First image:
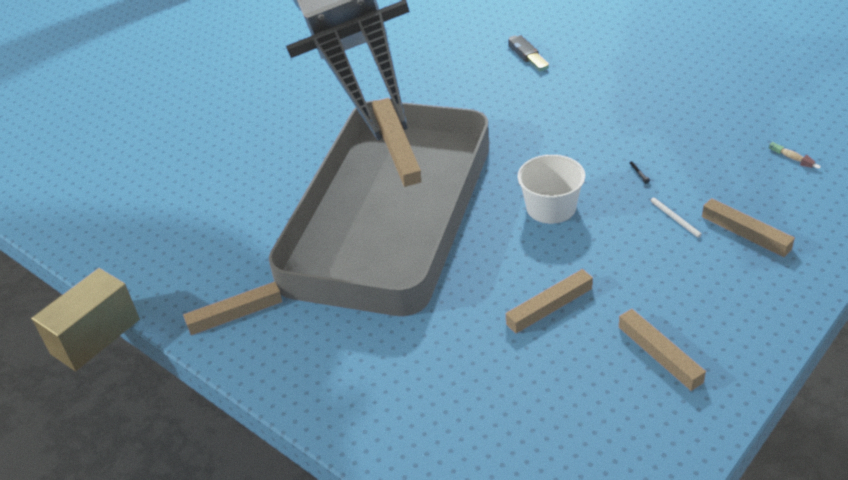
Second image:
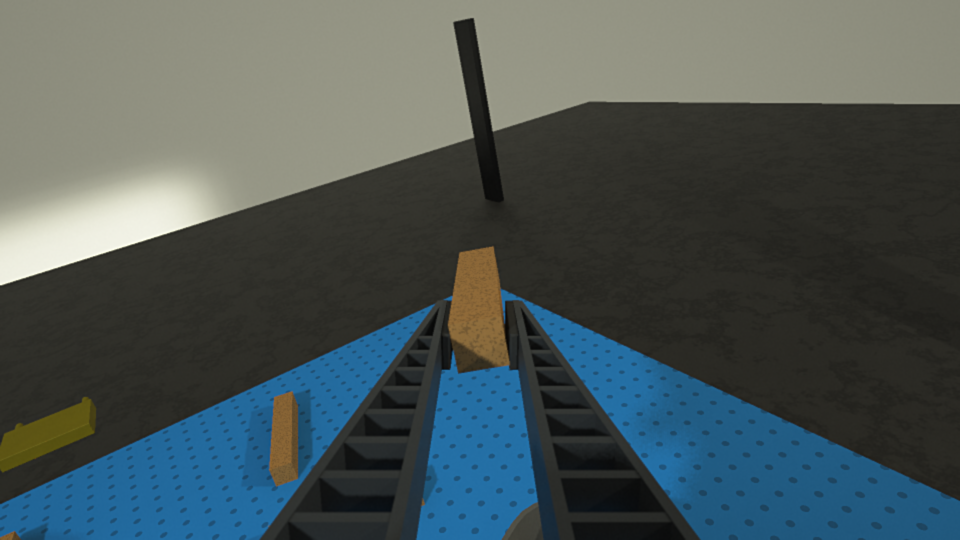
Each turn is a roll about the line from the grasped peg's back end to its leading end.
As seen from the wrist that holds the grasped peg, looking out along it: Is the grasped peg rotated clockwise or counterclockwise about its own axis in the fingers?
counterclockwise
